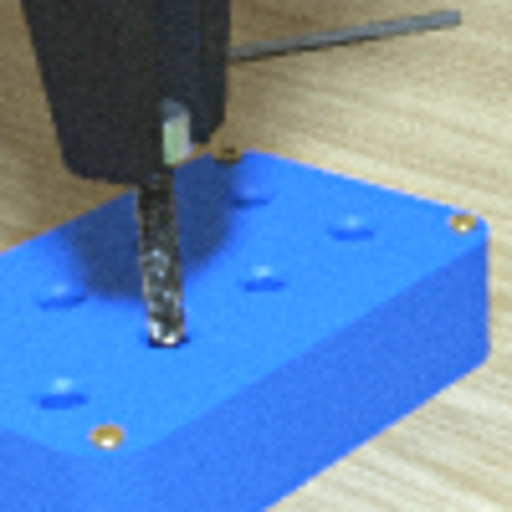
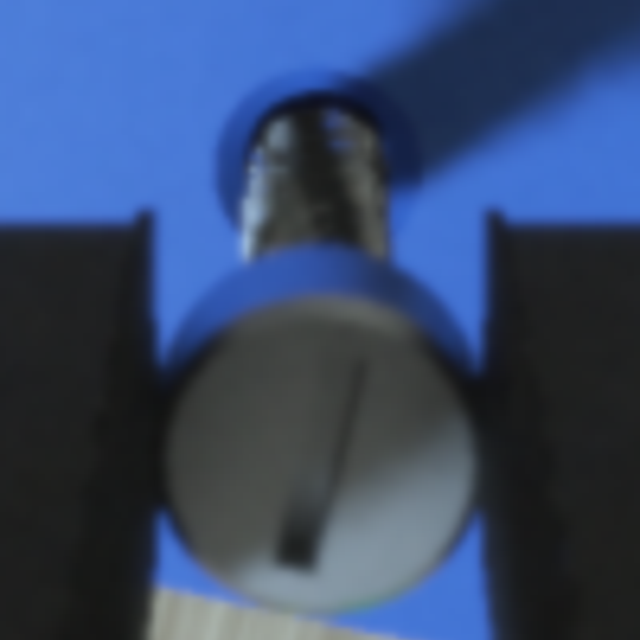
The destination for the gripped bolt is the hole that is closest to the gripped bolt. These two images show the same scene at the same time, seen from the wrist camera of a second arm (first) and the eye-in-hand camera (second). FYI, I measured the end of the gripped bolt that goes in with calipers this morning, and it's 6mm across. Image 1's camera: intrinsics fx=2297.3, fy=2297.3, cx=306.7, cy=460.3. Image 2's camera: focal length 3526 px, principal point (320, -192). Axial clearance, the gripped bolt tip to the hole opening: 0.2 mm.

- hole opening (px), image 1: (167, 334)
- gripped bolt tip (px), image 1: (167, 333)
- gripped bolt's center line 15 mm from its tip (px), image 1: (159, 240)
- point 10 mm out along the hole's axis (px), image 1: (161, 273)
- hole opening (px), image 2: (317, 169)
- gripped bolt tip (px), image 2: (317, 172)
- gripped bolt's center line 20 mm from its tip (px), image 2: (319, 321)
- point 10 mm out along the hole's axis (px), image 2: (318, 238)
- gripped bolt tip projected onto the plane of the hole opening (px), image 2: (317, 171)
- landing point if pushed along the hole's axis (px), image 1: (167, 334)
